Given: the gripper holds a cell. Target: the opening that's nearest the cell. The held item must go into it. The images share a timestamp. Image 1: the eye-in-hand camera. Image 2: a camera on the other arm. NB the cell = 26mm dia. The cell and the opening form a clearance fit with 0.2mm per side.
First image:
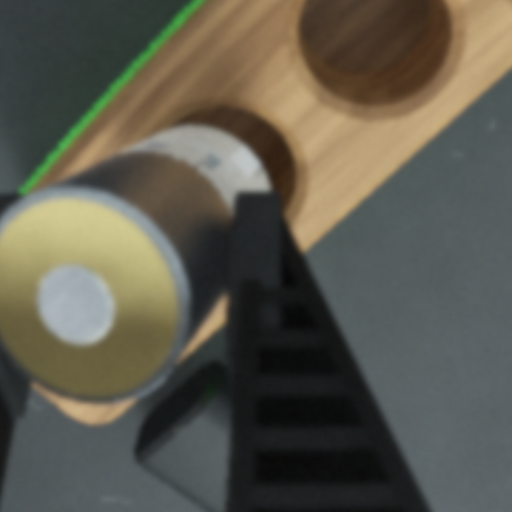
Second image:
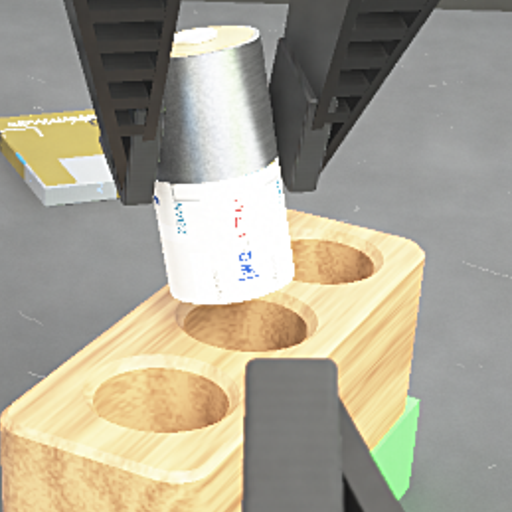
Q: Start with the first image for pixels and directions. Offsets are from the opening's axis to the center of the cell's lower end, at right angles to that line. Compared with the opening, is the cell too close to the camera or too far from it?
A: Too far

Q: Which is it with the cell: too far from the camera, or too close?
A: Too far from the camera, 1.5 mm.

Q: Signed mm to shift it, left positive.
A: -3.6 mm

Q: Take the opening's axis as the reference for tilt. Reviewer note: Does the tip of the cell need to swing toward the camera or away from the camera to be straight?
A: The tip needs to swing 7° toward the camera.

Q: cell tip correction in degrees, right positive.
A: -11

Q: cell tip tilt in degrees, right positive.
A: 11
